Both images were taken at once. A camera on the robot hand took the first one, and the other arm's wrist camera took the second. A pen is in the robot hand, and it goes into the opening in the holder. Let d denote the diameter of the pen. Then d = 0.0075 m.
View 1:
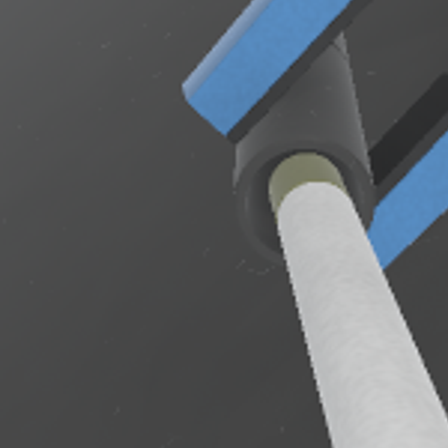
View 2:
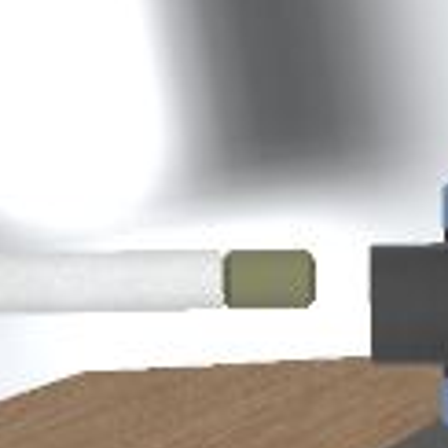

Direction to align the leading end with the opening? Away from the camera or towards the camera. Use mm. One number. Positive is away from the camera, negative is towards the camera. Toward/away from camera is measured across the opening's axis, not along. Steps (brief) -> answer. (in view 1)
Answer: View 1: leading end at (304, 185), opening at (304, 204)
View 2: leading end at (314, 278), opening at (370, 305)
Let g be the gap along the axis, d the offset away from view 1's camera, and s the offset to the right in view 1
s ≈ 0.2 mm
In view 1 it looks -1.9 mm out along the axis: 0.37 g + 0.93 d = -1.9
In view 2 it looks 6.9 mm out along the axis: 1.0 g + 0.01 d - 0.01 s = 6.9
Solving: g = 7.0 mm, d = -4.8 mm
Final answer: 4.8
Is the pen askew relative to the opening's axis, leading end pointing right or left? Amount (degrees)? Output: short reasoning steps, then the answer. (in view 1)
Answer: Leading end at (304, 185)
50 mm back along its center line: (376, 395)
If it were straight, that would be at (322, 446)
The difference has a component of 57.4 px right
At about 14.69 px/mm, that's 57.4 / 14.69 = 3.9 mm
Its tail end leans asin(3.9 / 50) = 4° that way, so its leading end points left
Final answer: Left, 4°
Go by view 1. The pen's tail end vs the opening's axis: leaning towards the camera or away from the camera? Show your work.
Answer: If it were straight, the pen would be seen about 21° from end-on
It's seen about 17° from end-on
Its tail end leans 21 - 17 = 4° towards the camera, so its leading end points away from the camera
Final answer: Towards
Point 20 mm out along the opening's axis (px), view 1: (309, 282)
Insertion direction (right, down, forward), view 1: [0.02, -0.31, 0.95]
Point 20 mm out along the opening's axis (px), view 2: (211, 308)
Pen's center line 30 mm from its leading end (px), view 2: (65, 282)
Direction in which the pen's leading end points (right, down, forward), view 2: [0.99, -0.02, 0.16]
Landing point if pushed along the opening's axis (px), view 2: (370, 277)
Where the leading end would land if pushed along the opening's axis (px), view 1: (303, 162)
